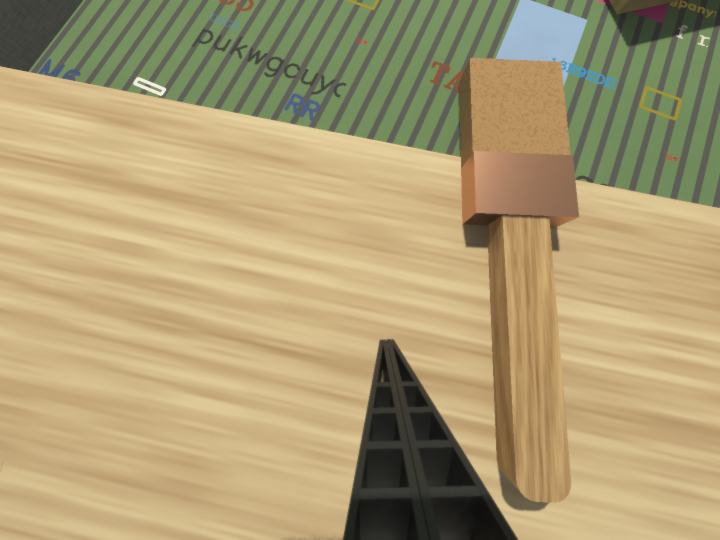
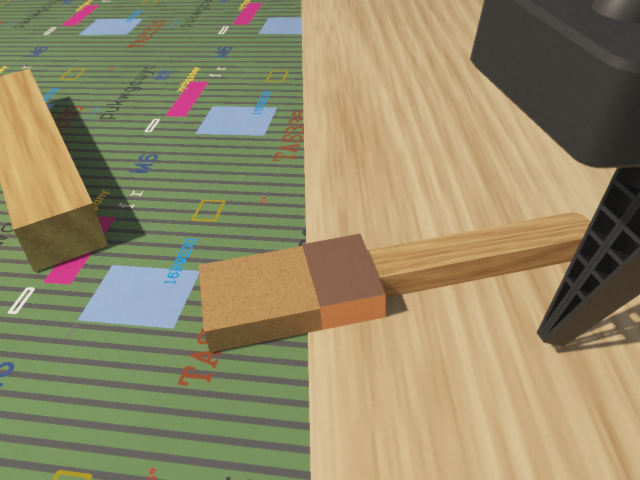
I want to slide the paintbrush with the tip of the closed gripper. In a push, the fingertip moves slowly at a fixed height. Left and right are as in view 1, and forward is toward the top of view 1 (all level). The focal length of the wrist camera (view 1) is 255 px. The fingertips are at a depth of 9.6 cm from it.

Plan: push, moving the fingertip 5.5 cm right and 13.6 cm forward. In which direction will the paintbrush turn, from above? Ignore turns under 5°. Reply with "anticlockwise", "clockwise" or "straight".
clockwise

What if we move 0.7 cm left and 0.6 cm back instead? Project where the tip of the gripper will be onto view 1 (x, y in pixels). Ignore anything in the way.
[368, 367]

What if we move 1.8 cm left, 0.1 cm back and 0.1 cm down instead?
[338, 352]

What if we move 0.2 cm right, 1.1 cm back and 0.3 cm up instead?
[392, 383]

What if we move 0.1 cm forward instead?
[386, 347]
